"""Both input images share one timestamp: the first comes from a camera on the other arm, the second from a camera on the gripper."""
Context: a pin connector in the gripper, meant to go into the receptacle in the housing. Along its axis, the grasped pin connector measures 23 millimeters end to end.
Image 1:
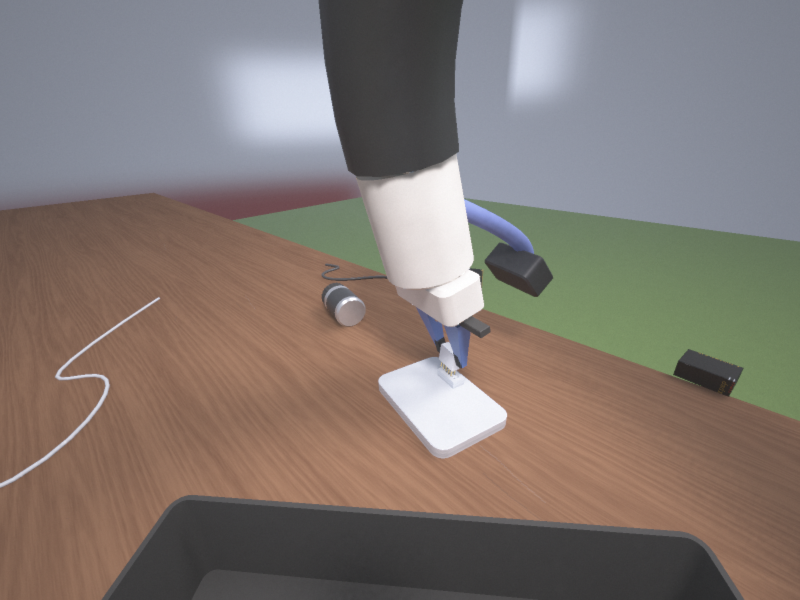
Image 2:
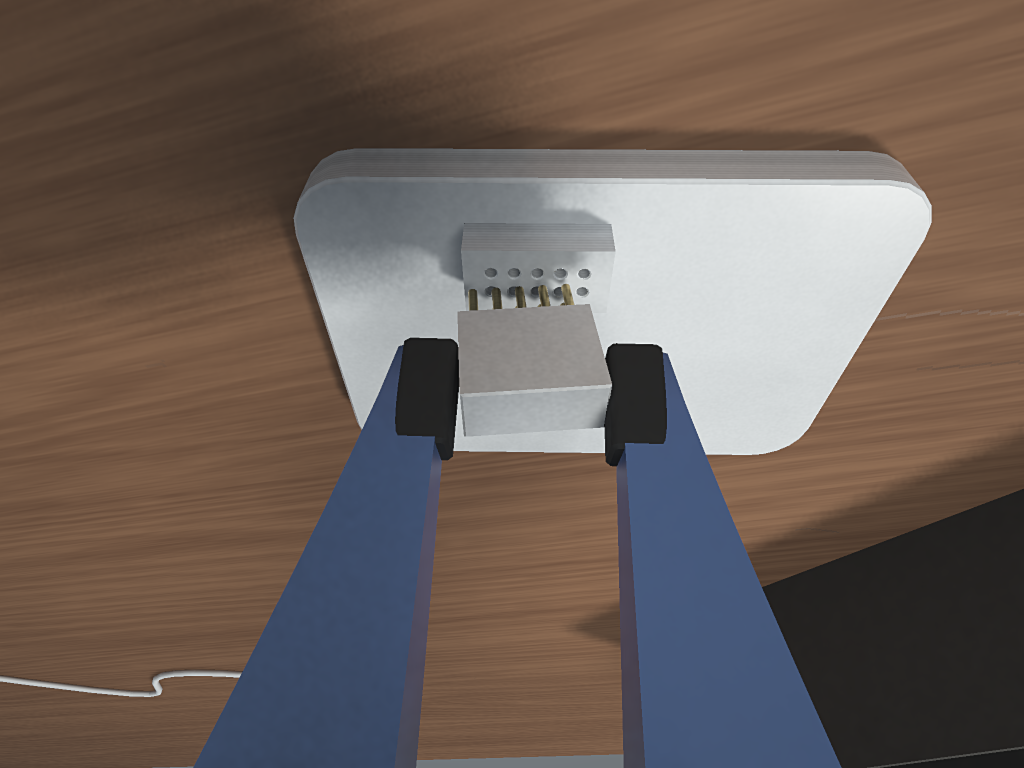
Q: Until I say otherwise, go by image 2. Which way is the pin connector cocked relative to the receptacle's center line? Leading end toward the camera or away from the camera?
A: Away

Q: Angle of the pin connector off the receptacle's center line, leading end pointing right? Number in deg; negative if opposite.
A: -6

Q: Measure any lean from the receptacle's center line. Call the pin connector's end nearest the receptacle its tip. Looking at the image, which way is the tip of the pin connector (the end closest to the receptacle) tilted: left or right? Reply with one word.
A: left

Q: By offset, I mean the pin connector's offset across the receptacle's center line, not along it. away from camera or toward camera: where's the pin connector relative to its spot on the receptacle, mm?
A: away from camera, 2 mm

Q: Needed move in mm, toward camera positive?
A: 2 mm

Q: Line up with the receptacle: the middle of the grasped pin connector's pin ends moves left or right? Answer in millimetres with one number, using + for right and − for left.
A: 3
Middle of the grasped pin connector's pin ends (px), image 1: (447, 370)
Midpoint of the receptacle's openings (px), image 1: (450, 373)
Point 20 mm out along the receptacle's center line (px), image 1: (451, 353)
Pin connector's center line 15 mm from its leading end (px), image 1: (450, 356)
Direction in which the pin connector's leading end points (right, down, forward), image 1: [-0.08, 0.87, 0.48]
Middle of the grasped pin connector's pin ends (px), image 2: (519, 299)
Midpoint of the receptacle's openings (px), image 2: (537, 283)
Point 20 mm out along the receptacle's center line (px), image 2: (538, 381)
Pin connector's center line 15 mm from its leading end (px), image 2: (529, 367)
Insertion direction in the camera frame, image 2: [0.02, -0.75, 0.66]
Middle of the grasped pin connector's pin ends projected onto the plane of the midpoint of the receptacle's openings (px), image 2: (519, 290)
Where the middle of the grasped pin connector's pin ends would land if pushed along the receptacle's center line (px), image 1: (447, 372)

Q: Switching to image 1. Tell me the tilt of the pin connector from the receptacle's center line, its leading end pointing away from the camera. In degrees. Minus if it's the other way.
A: 2

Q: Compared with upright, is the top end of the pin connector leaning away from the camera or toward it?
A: toward

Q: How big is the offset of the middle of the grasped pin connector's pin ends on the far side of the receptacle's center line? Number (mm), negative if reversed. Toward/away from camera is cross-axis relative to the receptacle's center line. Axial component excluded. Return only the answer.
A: 1

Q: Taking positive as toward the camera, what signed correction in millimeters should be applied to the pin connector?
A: +1 mm
